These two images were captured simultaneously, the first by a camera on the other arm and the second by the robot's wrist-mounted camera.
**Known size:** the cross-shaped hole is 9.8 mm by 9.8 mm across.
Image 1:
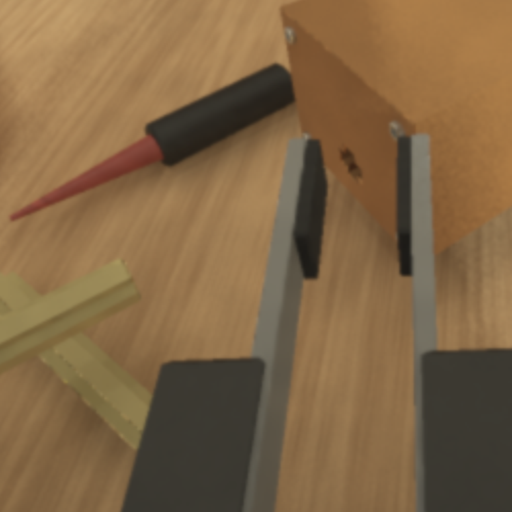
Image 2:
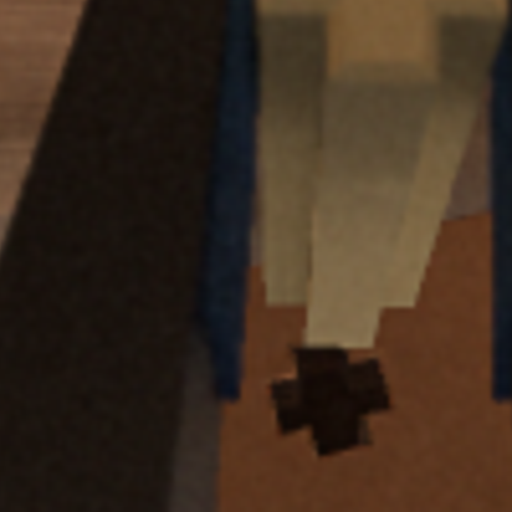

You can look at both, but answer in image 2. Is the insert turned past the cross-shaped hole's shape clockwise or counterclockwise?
clockwise
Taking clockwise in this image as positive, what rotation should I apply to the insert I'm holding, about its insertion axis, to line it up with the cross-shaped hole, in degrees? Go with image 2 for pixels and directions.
-14.4°
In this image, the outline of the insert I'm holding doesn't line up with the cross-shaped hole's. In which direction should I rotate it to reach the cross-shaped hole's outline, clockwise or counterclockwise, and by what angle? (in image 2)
Counterclockwise, 14.4°.
